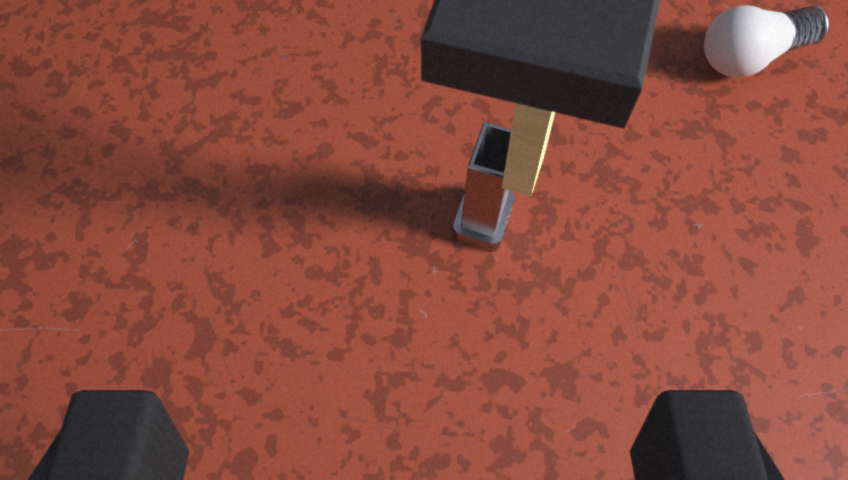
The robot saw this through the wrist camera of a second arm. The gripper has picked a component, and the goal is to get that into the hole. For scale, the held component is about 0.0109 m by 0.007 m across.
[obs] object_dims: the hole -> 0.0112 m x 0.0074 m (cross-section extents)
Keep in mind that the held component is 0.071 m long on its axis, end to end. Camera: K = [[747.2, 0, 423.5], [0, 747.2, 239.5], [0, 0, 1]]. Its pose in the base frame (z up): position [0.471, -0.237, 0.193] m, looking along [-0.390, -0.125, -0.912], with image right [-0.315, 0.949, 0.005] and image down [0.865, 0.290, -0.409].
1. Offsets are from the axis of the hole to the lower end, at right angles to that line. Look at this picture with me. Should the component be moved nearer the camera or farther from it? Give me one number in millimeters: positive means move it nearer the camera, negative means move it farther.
-5.0 mm

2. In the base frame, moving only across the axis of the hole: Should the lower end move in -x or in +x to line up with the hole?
-x

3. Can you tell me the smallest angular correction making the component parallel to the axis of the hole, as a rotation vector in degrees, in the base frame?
[-1, -1, 0]

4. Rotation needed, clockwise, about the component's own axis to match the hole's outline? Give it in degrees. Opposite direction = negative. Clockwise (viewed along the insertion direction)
-1

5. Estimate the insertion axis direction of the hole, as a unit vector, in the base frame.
[0.00, 0.00, -1.00]

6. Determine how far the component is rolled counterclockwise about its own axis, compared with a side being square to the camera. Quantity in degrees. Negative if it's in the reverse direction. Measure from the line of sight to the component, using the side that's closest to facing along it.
-6

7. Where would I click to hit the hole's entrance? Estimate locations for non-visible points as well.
[495, 148]

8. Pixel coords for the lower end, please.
[522, 172]

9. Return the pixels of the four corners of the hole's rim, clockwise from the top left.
[486, 125], [516, 134], [503, 172], [473, 164]

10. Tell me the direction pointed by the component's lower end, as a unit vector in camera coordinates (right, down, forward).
[0.02, 0.40, 0.92]

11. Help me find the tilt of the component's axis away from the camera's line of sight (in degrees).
29 degrees

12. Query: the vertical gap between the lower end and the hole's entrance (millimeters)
0.3 mm

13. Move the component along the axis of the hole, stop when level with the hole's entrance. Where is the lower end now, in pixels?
[522, 173]

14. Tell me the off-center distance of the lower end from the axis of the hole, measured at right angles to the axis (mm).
9.1 mm
